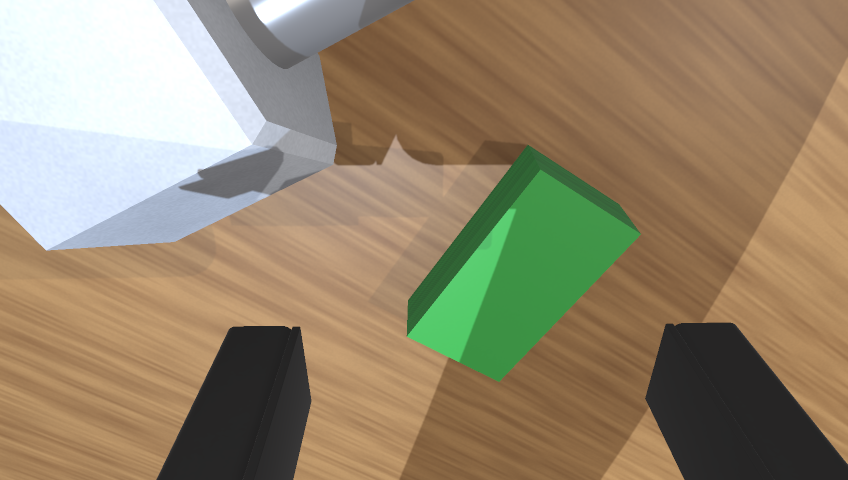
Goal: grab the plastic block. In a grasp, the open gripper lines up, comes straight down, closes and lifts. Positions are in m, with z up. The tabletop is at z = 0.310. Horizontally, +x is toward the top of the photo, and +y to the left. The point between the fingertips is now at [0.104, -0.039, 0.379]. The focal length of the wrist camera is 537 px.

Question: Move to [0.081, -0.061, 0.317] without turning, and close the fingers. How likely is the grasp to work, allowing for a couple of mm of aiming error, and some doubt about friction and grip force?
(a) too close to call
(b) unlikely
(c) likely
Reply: b

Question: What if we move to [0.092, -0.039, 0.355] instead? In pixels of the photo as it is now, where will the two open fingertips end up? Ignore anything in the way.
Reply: [331, 330] and [603, 328]

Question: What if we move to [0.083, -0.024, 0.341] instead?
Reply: [285, 324] and [523, 323]

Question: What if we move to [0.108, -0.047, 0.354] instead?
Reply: [363, 267] and [651, 265]

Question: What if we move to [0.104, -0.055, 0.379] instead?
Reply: [400, 364] and [747, 361]

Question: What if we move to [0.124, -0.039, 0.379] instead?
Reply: [292, 269] and [681, 266]
